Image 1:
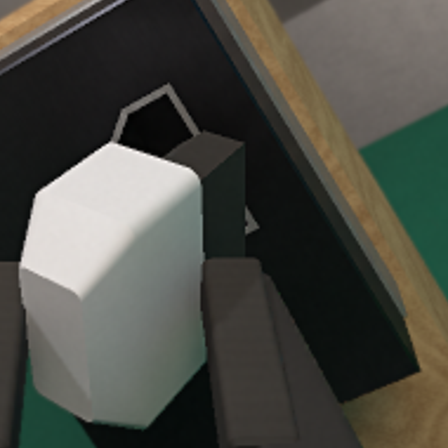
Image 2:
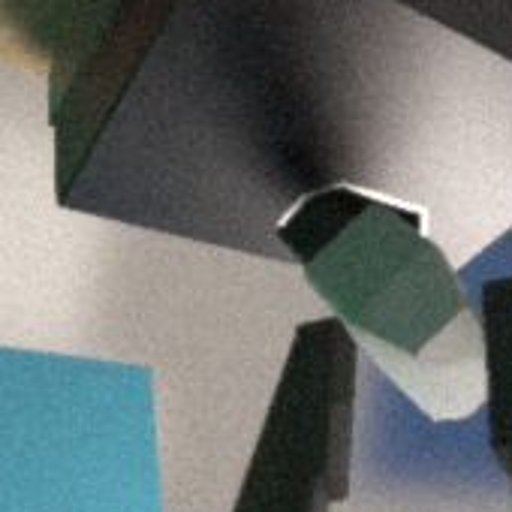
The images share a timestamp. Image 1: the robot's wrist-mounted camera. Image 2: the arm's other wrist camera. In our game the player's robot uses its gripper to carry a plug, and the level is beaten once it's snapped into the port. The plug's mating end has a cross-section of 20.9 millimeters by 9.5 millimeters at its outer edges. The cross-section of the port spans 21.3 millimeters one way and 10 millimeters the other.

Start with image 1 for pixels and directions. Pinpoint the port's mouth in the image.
[176, 176]

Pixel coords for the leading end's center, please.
[213, 203]

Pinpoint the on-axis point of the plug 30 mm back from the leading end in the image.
[61, 341]

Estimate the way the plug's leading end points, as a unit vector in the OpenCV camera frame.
[0.62, -0.35, 0.70]

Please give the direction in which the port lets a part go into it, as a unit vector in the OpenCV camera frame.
[0.16, -0.25, 0.96]

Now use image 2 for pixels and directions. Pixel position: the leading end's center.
[333, 252]

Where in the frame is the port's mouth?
[363, 219]

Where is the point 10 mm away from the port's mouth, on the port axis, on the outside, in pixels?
[376, 275]

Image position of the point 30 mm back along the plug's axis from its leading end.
[461, 362]

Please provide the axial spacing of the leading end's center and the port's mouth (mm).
4.7 mm

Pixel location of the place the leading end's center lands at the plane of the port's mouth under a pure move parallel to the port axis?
[328, 227]

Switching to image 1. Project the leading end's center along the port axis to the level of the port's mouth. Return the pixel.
[214, 188]

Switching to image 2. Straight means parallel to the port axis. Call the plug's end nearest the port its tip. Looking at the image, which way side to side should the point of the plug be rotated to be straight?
Right

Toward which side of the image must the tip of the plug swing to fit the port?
Right

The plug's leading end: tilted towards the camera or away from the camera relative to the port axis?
Away

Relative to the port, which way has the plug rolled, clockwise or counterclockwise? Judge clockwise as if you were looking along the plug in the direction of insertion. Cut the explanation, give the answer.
Clockwise

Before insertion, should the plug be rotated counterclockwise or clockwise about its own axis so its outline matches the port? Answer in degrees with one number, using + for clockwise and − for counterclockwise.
-32

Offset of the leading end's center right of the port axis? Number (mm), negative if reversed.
-5.3

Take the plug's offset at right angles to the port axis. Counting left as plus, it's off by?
5.3 mm

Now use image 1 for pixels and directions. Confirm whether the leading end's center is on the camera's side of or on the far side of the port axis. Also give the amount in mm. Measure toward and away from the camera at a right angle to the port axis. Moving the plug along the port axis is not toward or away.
Far side, 0.9 mm
